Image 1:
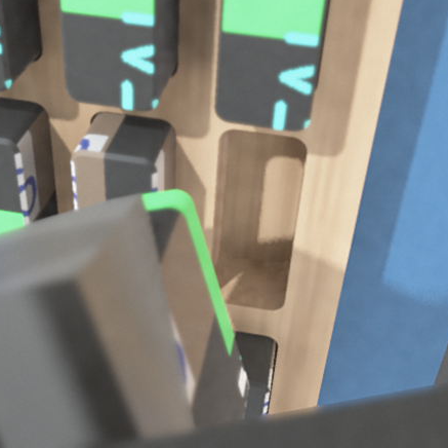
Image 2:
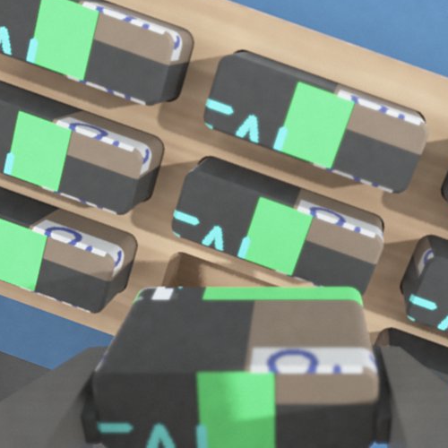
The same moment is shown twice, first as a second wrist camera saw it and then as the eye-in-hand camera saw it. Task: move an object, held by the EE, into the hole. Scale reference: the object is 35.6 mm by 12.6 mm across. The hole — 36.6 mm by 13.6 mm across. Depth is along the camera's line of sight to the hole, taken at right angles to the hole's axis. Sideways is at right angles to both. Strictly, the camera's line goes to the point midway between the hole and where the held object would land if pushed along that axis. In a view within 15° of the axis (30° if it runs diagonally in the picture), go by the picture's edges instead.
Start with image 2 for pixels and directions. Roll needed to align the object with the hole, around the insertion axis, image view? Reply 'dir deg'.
cw 19
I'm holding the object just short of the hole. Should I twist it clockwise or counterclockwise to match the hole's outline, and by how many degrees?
Clockwise, 19 degrees.
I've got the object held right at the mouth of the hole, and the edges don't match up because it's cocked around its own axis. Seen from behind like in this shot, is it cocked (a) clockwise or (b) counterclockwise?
b
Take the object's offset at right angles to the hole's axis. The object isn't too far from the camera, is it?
No, it isn't.
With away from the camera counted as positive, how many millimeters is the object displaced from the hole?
-8 mm
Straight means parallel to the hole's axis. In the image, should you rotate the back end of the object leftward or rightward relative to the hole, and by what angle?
Leftward, 6°
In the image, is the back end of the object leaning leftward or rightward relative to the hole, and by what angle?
Rightward, 6°
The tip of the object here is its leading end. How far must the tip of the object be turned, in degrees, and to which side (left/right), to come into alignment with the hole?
6 degrees, right
